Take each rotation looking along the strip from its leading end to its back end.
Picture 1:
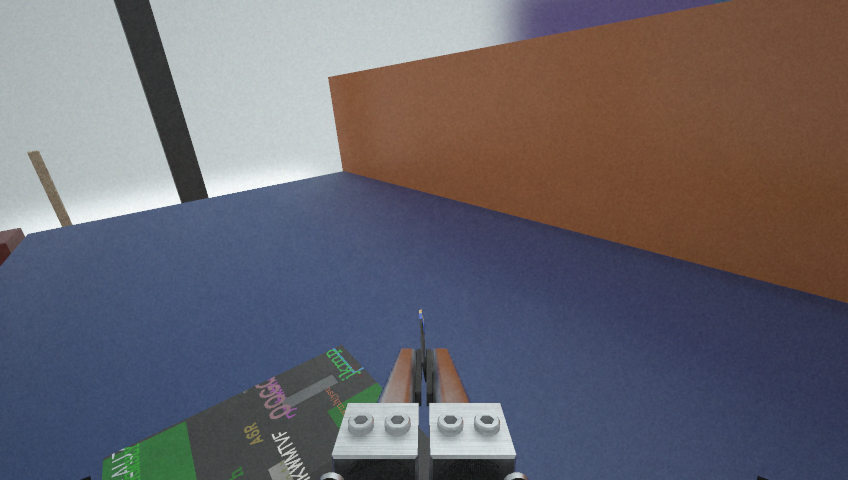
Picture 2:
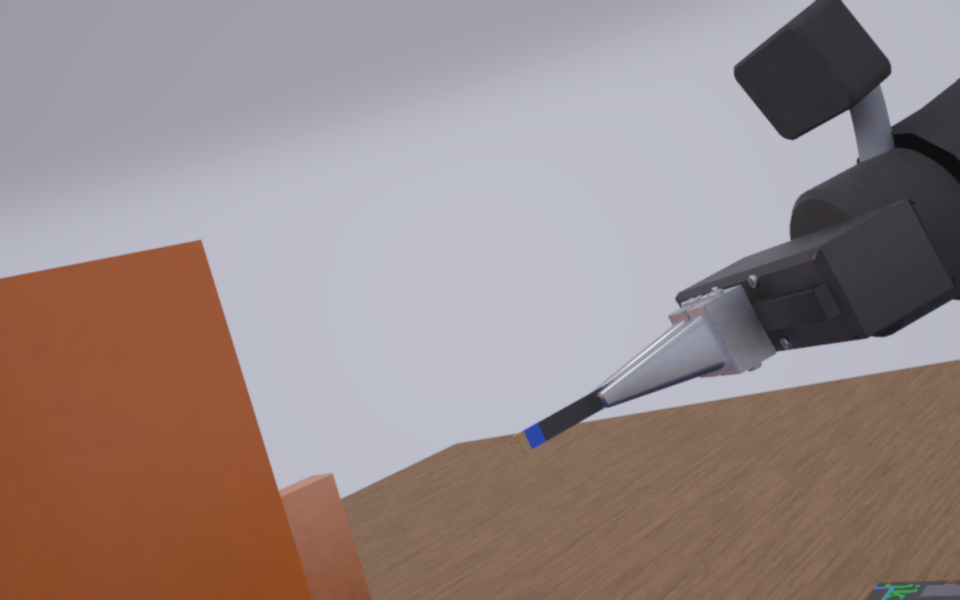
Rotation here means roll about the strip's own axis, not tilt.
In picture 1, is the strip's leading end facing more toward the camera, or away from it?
away
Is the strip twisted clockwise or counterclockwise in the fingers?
clockwise
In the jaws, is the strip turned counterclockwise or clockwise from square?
clockwise
